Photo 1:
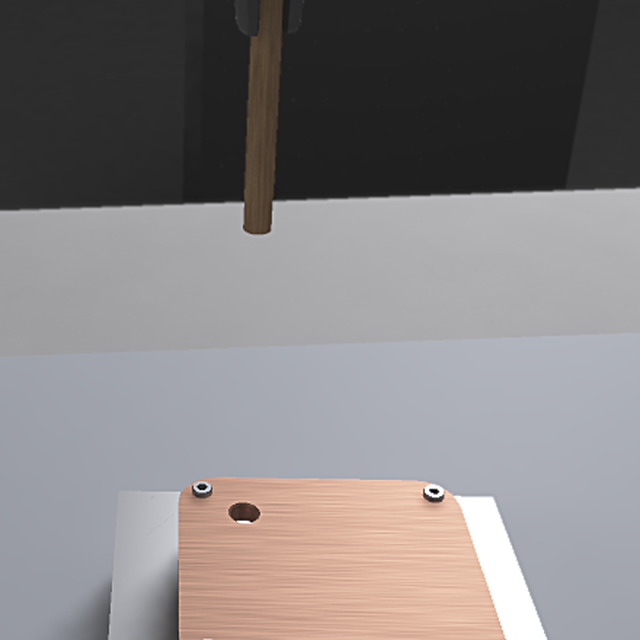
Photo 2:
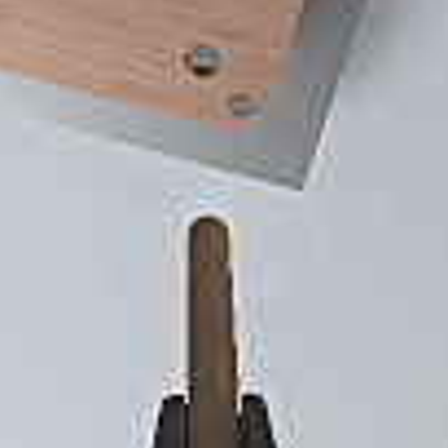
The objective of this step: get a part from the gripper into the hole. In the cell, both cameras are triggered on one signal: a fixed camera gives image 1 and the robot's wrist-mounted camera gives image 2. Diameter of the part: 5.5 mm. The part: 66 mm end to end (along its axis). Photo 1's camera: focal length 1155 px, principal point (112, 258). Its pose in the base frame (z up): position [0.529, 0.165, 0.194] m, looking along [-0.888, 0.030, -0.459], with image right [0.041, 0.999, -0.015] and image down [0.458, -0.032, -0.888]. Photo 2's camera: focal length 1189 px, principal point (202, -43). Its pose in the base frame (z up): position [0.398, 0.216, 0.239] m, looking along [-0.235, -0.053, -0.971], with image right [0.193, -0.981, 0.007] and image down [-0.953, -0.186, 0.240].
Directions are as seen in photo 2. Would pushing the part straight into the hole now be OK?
Yes. It's lined up and straight, so slide it straight in.
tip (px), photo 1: (257, 228)
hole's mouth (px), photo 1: (244, 512)
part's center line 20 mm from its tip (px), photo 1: (261, 133)
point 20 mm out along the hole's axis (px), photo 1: (247, 440)
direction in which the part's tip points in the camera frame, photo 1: [0.02, 0.89, 0.46]
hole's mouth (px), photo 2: (203, 60)
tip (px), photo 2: (208, 234)
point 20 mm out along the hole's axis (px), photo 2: (204, 97)
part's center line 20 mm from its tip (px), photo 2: (210, 315)
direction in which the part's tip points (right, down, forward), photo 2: [-0.01, -0.24, 0.97]
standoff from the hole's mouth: 71 mm
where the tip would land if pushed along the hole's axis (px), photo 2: (204, 59)
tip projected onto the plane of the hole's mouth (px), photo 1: (243, 512)
